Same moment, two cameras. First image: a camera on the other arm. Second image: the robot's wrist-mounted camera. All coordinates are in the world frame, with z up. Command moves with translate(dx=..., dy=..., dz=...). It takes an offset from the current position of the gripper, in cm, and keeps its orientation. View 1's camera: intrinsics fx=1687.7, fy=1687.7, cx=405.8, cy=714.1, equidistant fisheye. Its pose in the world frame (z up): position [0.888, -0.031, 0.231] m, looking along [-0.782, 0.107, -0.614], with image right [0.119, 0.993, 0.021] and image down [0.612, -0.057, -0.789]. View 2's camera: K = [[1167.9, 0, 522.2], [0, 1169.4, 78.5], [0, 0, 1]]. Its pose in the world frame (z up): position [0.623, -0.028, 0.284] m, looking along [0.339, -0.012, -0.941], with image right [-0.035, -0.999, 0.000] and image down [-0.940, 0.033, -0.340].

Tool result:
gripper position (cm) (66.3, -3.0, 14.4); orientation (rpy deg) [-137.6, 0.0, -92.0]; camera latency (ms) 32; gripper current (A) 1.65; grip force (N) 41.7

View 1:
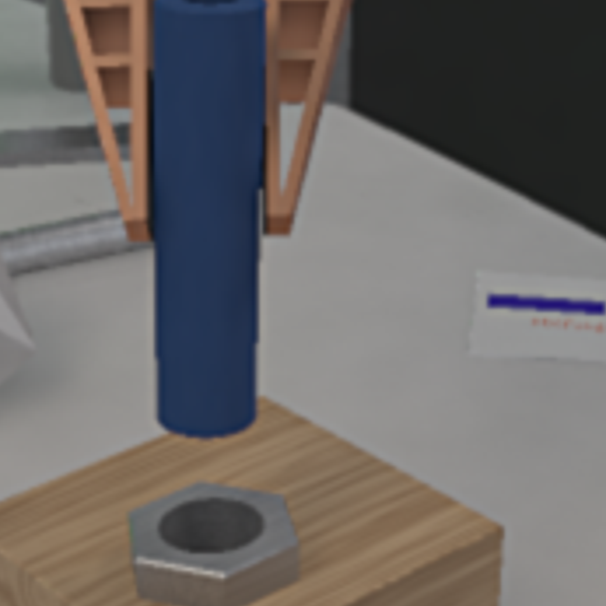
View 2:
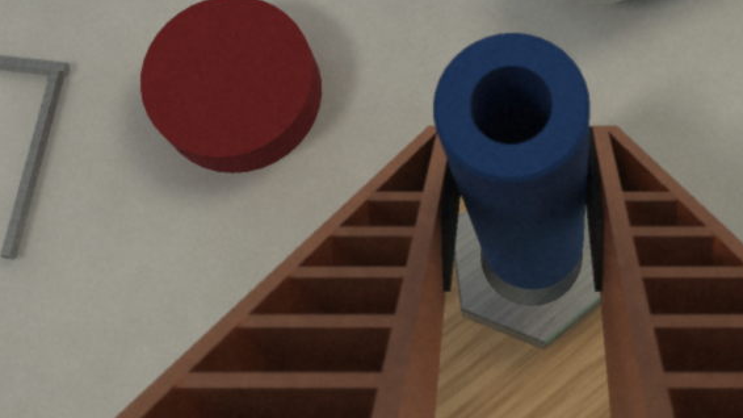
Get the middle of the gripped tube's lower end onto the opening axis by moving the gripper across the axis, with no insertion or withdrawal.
translate(dx=0.1, dy=0.0, dz=0.0)
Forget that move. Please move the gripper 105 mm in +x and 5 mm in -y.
translate(dx=10.5, dy=-0.5, dz=0.0)
